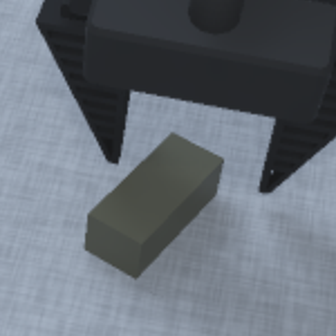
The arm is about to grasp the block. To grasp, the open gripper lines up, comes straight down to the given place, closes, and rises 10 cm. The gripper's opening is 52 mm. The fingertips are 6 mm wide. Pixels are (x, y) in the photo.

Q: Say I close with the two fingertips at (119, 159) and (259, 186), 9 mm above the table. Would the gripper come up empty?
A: No
